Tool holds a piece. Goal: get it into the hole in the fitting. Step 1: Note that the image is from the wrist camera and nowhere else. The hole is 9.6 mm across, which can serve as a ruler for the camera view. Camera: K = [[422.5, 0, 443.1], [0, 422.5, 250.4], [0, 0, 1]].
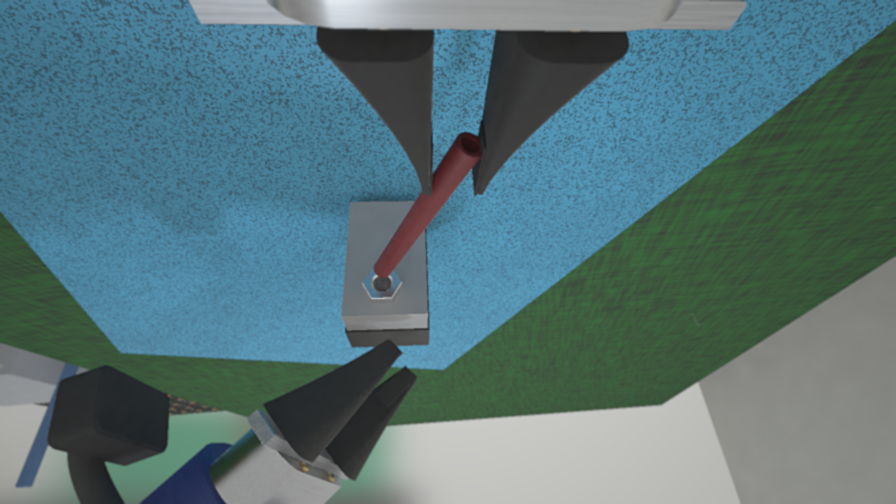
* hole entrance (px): (382, 282)
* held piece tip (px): (382, 269)
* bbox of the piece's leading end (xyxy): [373, 260, 391, 277]
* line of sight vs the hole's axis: 27°
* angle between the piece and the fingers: 19°
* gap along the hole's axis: 13.9 mm
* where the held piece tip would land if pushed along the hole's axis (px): (384, 281)

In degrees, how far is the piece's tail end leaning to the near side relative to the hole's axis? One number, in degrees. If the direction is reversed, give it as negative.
+10

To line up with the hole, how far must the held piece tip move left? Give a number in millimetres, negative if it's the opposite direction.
+1.4

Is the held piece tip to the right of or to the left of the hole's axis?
right

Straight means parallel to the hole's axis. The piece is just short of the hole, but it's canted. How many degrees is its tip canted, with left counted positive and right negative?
+17°

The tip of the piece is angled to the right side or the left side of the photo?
It is angled to the left side.
